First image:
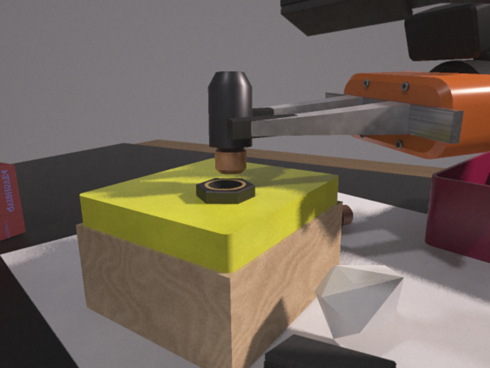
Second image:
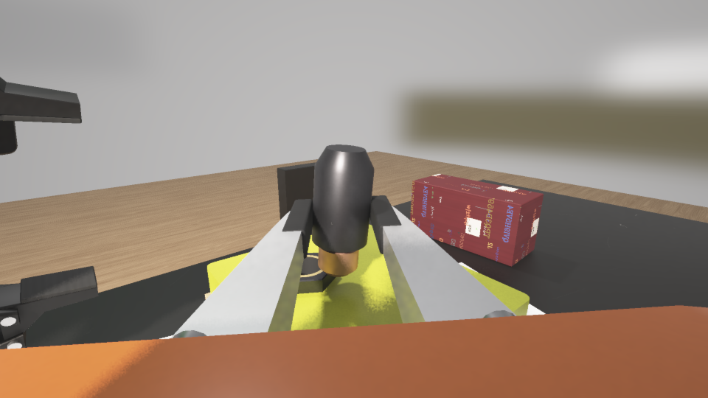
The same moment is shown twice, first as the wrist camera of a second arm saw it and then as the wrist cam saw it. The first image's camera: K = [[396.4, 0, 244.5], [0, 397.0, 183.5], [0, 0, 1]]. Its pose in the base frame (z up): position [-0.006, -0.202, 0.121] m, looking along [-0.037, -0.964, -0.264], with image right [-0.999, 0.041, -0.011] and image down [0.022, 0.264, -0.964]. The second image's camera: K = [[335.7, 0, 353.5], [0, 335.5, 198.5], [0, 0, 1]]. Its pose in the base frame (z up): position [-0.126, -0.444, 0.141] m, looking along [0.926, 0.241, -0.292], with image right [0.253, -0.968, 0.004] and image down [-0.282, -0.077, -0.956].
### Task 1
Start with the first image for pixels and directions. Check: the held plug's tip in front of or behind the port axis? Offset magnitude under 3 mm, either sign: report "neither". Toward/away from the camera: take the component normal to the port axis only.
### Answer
behind

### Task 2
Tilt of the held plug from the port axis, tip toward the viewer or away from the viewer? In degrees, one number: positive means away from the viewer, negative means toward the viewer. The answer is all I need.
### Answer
-5

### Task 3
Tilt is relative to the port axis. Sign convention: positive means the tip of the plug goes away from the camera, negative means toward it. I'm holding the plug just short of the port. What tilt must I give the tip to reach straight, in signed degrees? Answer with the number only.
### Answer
5
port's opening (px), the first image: (225, 184)
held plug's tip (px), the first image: (230, 172)
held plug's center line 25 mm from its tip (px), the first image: (230, 124)
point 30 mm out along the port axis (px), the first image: (223, 122)
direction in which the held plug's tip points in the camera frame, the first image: [0.00, 0.98, 0.19]
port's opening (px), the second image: (304, 265)
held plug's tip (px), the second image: (337, 269)
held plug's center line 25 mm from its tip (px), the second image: (341, 213)
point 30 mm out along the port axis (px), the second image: (301, 200)
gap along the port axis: 2 mm
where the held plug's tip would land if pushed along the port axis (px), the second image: (337, 273)
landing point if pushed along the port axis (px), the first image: (230, 176)
